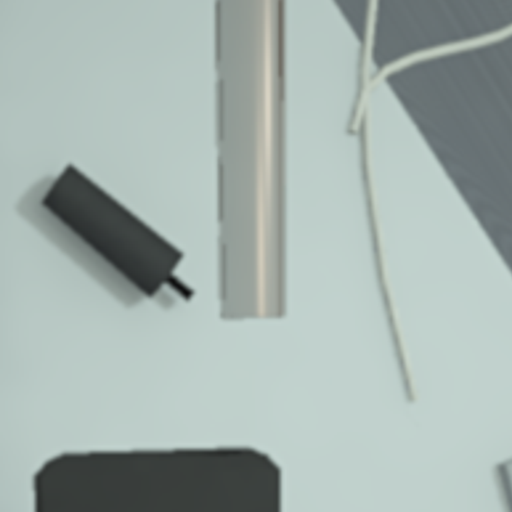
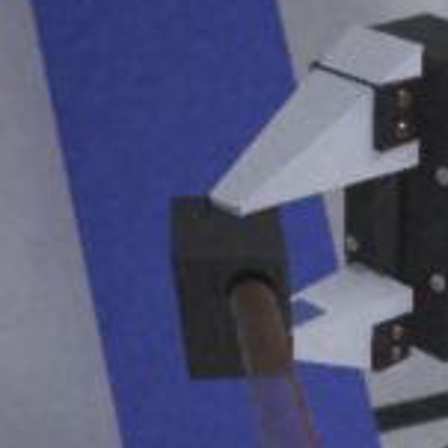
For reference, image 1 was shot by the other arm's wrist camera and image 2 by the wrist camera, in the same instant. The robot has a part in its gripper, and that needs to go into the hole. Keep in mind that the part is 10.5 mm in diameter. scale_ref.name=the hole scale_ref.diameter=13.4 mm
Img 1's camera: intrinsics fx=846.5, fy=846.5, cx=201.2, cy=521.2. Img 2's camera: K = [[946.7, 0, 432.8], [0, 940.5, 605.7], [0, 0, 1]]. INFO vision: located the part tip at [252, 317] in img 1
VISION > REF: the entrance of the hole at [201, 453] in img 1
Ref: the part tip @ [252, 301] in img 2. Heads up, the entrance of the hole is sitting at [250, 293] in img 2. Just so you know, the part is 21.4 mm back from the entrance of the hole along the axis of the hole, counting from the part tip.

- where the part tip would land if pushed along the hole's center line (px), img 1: [255, 451]

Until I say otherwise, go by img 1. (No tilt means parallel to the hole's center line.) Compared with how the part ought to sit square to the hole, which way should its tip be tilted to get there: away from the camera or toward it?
Toward it

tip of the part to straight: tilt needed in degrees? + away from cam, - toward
-4°
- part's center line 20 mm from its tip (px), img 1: [251, 185]
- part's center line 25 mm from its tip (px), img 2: [267, 355]
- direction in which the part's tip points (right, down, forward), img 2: [-0.26, -0.69, 0.67]
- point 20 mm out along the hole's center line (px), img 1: [198, 327]

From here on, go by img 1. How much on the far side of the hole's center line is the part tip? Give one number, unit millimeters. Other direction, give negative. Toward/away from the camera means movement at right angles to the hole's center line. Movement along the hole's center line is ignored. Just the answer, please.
0.8

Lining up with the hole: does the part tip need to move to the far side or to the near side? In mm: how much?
0.8 mm to the near side

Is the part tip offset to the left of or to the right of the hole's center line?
right

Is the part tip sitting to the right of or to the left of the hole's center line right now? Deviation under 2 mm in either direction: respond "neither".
right
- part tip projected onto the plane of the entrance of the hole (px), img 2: [247, 261]
